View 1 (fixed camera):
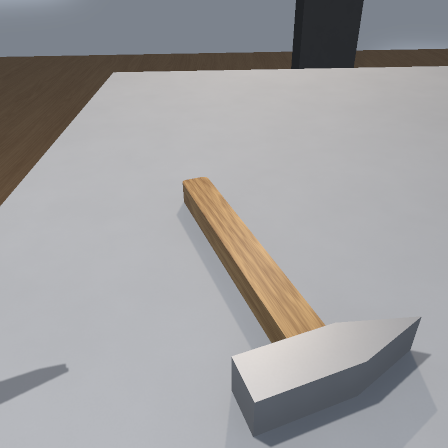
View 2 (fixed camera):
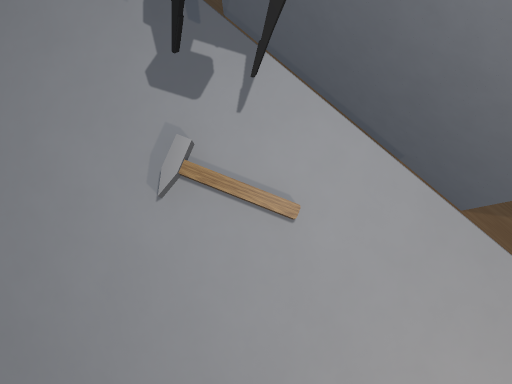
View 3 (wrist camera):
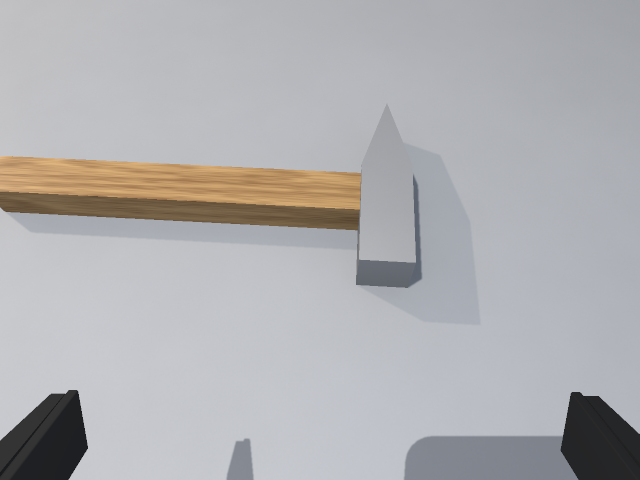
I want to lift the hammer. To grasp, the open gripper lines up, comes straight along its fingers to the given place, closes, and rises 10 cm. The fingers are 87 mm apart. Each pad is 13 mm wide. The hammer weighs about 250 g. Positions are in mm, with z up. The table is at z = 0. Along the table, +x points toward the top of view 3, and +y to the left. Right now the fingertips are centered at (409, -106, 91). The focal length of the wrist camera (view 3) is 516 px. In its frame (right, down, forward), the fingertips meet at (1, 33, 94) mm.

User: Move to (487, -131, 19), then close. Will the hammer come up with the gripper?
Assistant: Yes

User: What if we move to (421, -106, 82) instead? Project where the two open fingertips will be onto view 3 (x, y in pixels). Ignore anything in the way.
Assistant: (115, 370) and (532, 372)

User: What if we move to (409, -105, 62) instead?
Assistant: (130, 447) and (508, 449)

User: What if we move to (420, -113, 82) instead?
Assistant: (149, 374) and (567, 375)

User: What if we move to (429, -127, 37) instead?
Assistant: (245, 389) and (544, 390)

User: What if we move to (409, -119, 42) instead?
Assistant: (208, 461) and (539, 462)

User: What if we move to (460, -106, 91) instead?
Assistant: (136, 192) and (510, 192)
